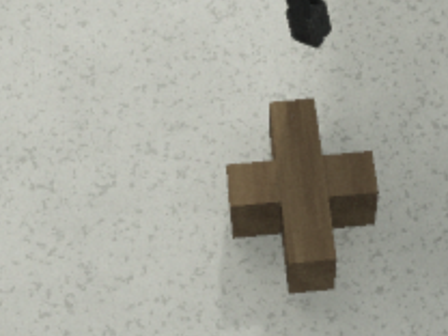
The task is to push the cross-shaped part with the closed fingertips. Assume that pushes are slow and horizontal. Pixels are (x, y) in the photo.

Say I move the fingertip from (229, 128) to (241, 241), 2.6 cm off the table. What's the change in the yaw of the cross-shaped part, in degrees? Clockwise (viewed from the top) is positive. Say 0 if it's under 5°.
-48
